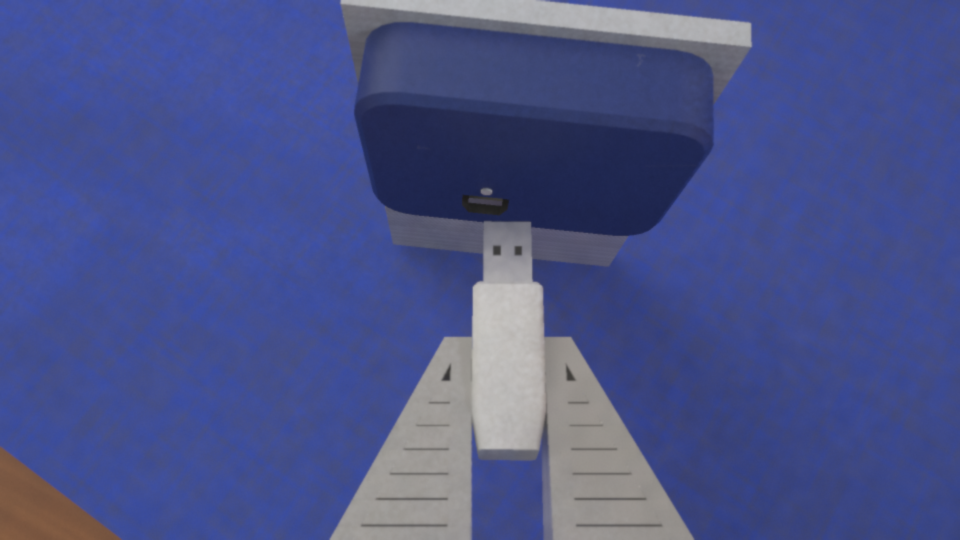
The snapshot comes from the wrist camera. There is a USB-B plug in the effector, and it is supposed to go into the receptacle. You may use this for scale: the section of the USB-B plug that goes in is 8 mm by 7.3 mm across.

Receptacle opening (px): (484, 205)
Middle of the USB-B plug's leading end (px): (506, 230)
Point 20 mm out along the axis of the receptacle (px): (474, 306)
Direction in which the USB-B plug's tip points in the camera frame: [0.01, -0.91, 0.42]
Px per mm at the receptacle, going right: 5.2
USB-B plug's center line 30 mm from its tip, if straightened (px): (491, 403)
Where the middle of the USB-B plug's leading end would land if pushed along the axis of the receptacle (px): (510, 185)

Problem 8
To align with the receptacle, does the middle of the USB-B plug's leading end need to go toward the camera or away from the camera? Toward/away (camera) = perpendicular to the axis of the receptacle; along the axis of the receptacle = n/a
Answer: Away

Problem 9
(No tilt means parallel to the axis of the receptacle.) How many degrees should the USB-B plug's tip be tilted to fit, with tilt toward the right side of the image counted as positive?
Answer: 5°

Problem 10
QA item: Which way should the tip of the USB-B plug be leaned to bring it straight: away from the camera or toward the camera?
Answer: The tip should be leaned 6° toward the camera.

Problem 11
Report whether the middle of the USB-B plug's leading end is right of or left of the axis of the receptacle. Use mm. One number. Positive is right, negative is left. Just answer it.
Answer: 4.4
